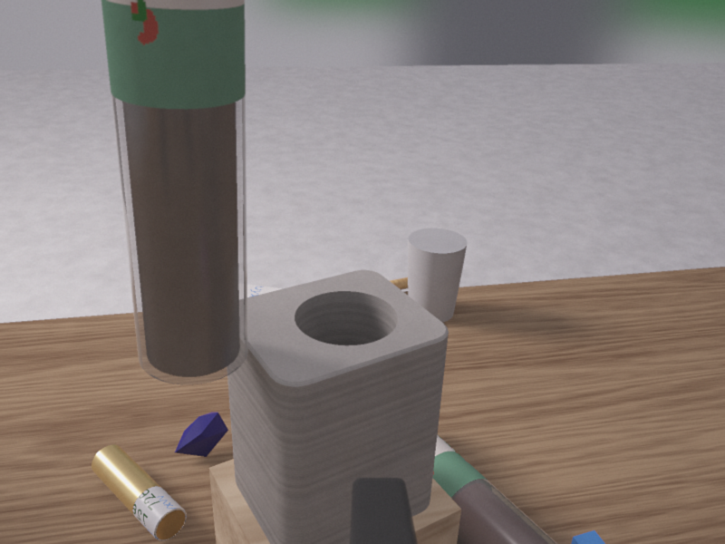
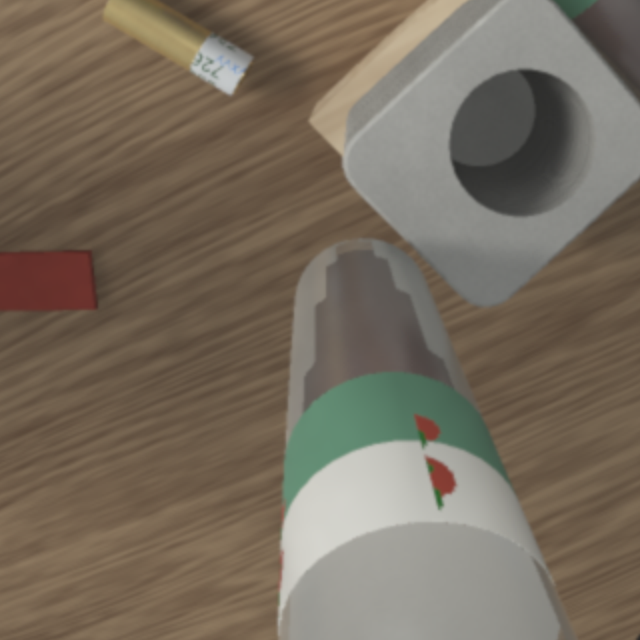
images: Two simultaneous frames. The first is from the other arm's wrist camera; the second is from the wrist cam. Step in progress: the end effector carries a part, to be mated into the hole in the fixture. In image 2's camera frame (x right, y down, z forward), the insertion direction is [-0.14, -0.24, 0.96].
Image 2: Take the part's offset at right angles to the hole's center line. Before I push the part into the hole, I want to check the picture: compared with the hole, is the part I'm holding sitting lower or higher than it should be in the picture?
lower
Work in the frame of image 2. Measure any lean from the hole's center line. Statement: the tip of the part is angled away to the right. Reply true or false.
false
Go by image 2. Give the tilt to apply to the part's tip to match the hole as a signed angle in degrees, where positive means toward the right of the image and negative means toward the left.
+2.2°
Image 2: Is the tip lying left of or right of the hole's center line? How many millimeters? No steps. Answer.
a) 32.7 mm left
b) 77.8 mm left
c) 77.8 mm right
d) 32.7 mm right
a
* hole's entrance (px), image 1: (346, 316)
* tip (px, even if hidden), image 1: (194, 355)
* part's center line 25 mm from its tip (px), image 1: (189, 268)
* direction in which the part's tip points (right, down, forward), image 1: [-0.07, 0.88, 0.47]
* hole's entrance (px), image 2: (523, 143)
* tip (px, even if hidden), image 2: (362, 302)
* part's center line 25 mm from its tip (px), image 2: (369, 348)
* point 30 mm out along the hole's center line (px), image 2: (558, 170)
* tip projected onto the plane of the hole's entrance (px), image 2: (362, 299)
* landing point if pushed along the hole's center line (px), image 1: (194, 361)
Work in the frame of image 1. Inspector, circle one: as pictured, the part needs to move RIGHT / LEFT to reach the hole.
Right
